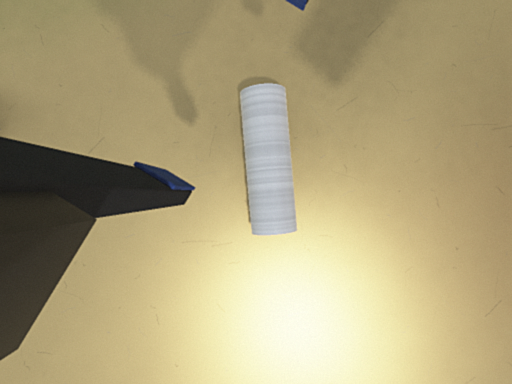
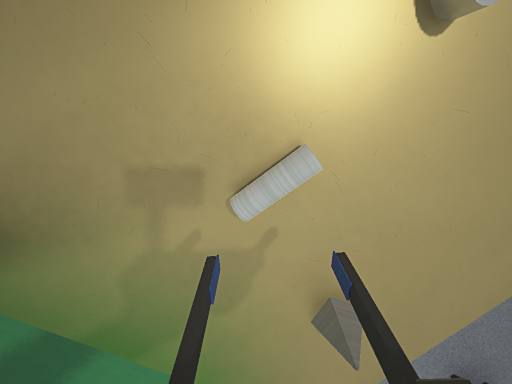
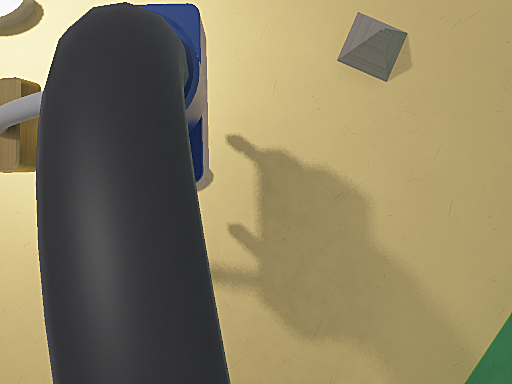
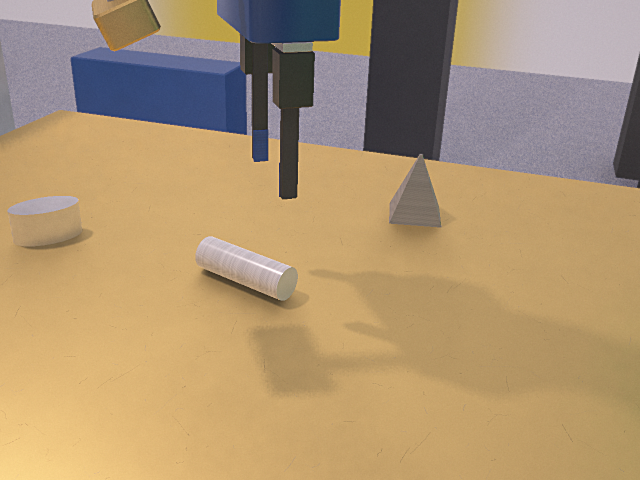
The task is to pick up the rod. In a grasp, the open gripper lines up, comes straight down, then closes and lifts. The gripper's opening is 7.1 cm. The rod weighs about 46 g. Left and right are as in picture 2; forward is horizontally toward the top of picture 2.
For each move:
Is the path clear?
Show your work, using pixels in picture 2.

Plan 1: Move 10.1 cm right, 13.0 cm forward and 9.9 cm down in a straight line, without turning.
Path of the gripper's tip: [275, 260] to [394, 51]
Height above the table: 9.3 cm to -0.6 cm
After 18.1 cm, a finger hits the table at [436, 50].
Answer: No.
